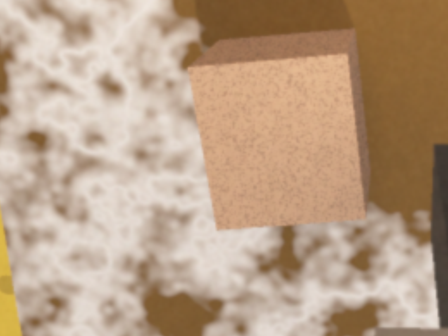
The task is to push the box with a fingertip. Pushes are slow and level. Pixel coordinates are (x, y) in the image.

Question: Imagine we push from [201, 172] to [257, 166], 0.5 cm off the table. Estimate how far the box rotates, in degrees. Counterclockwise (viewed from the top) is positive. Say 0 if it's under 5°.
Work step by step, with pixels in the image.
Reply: In the image, it goes mostly right.
The center of mass is at [288, 124]. Projected to the push's height, it's at [294, 111].
The push's line passes below the center of mass.
Pushing right, below the center of mass, turns it counterclockwise.
Answer: 15
